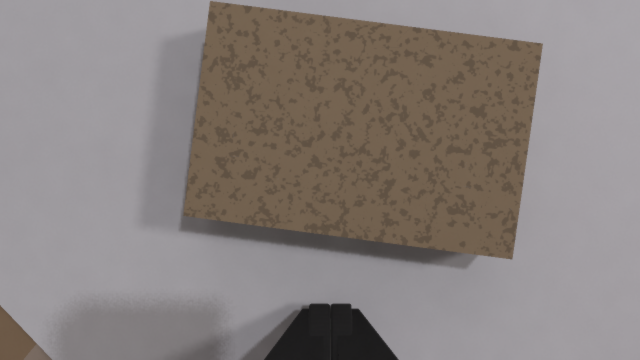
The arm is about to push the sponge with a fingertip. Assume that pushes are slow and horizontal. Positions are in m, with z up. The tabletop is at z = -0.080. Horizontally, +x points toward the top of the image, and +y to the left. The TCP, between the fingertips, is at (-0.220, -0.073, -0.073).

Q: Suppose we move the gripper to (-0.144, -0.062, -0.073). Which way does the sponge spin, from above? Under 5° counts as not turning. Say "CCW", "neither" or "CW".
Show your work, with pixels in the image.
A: The push goes from (330, 327) to (296, 91).
In the image, it goes mostly up.
The center of mass is at (359, 133).
The push's line passes left of the center of mass.
Pushing up, left of the center of mass, turns it clockwise.
Answer: CW
